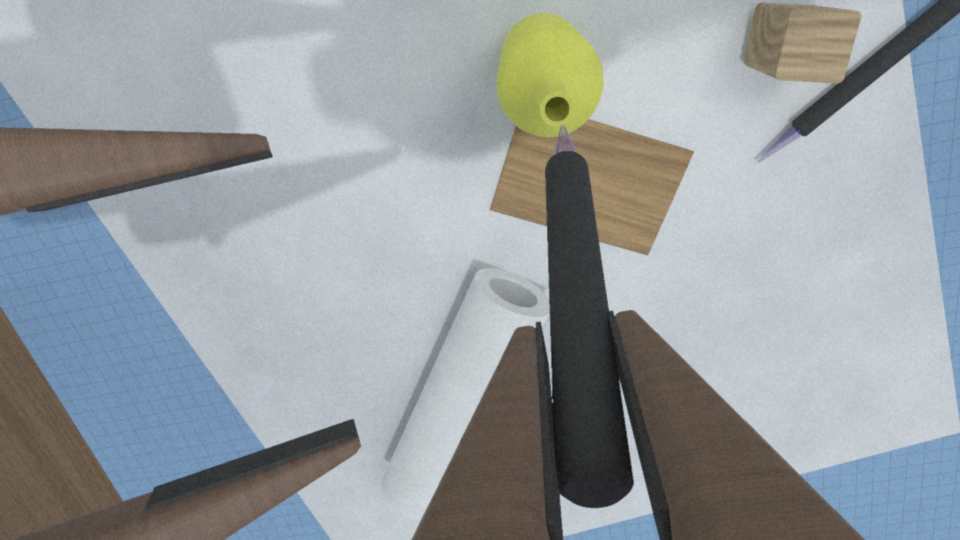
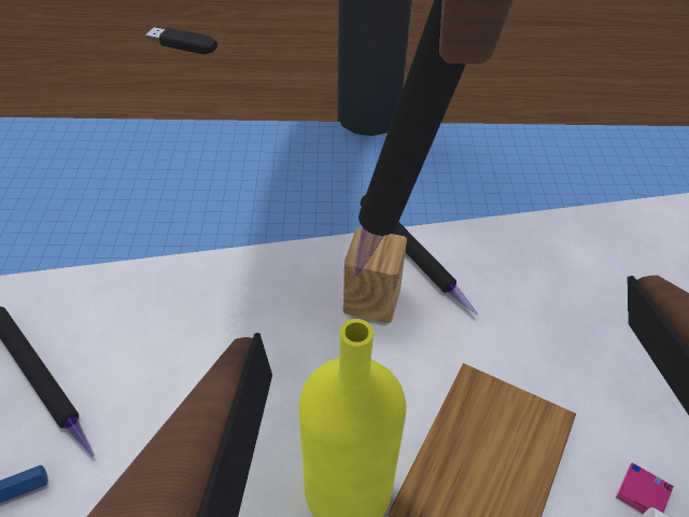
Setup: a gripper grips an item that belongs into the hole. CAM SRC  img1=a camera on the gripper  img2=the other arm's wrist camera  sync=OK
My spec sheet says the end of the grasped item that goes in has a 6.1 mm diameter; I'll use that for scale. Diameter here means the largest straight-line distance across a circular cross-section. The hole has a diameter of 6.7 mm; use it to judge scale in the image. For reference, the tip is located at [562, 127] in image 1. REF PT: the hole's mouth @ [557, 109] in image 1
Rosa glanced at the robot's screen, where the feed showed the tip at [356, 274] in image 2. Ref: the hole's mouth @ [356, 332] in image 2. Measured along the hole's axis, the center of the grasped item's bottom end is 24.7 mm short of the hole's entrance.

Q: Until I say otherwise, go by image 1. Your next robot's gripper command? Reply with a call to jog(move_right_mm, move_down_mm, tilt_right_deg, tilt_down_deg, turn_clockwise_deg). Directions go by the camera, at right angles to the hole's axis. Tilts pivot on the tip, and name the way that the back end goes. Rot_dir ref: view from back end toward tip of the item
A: jog(0.2, 0.8, 1, -12, 0)
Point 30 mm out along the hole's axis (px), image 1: [564, 136]
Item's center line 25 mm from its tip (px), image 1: [567, 179]
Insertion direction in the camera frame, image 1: [0.04, -0.43, 0.90]
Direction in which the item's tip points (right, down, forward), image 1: [0.06, -0.61, 0.79]
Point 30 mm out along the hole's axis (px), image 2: [360, 261]
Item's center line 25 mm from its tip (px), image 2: [382, 209]
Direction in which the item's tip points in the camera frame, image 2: [-0.22, 0.60, 0.77]
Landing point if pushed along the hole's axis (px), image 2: [353, 332]
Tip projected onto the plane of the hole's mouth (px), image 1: [556, 106]
